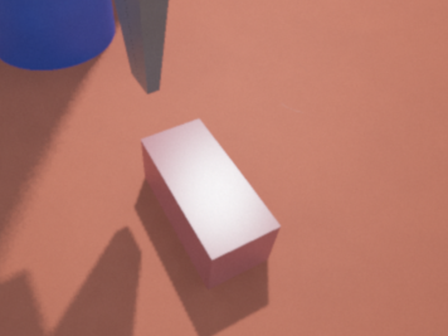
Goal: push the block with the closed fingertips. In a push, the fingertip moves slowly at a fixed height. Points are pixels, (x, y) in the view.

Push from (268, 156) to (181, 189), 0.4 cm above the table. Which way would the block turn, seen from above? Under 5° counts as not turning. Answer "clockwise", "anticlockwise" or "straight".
anticlockwise
